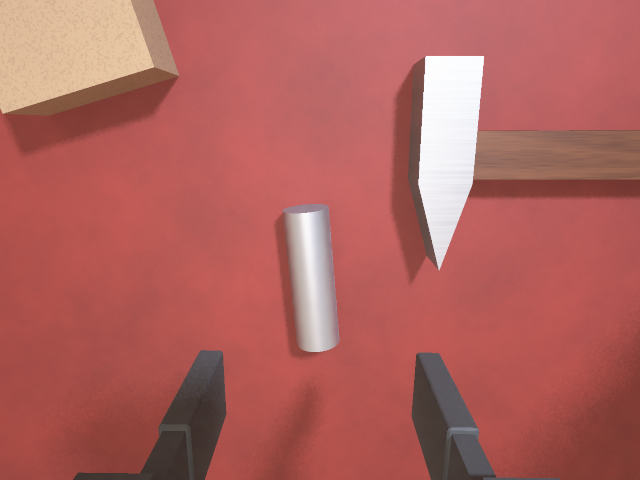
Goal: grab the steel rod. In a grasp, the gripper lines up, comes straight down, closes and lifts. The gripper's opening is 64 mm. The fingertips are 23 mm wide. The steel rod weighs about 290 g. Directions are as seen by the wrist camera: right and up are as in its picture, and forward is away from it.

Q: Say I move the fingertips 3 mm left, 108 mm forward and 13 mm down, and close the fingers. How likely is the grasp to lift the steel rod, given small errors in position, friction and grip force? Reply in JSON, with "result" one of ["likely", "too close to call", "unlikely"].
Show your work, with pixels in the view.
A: Open fingertips: (260, 344) and (368, 345)
Their height above the table: 8 mm
Way in: clear.
The fingers overlap it by 16 mm from their tips.
Width at the pads: 24 mm
Once gripped, the pads press on it head-on.
Weight: about 290 g
Center of mass: (312, 277), 38 mm horizontally from the middle of where it's gripped
The pads can hold that.
Answer: {"result": "likely"}

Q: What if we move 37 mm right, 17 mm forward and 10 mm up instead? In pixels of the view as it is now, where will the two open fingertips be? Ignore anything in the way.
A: (331, 342) and (499, 343)

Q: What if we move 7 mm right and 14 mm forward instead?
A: (252, 370) and (423, 372)

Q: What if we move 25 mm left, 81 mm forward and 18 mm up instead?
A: (212, 297) and (332, 298)
